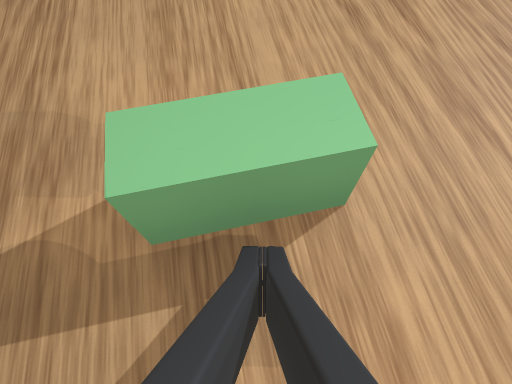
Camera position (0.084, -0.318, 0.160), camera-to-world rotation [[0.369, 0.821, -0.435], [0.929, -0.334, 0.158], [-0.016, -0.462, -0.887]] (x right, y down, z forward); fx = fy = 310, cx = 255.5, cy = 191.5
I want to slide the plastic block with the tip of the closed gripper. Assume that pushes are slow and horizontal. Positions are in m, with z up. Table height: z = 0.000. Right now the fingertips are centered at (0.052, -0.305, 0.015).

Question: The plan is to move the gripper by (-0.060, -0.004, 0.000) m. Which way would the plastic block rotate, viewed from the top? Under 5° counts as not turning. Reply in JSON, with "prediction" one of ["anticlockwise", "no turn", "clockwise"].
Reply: {"prediction": "clockwise"}
